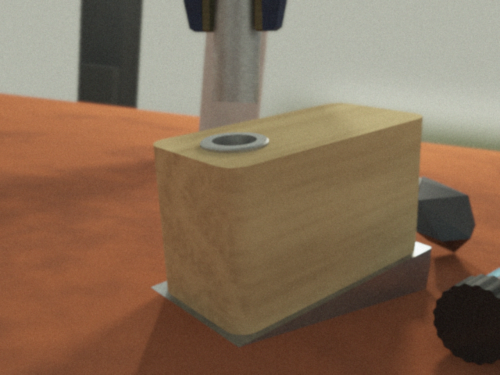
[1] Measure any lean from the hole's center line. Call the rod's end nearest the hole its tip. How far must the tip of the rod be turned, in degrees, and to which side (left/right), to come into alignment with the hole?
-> 5 degrees, right
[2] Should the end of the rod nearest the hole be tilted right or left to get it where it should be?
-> right
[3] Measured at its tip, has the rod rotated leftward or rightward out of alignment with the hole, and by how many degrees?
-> Leftward, 5°
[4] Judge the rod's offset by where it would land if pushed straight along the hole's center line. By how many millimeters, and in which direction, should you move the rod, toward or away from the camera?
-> 3 mm away from the camera
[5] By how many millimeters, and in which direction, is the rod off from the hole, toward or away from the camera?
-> 3 mm toward the camera
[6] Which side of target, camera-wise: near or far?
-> Near.
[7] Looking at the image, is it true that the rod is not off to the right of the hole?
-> No
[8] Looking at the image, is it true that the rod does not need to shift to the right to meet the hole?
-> Yes
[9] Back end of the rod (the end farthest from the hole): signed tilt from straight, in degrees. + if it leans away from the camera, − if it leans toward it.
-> 9°
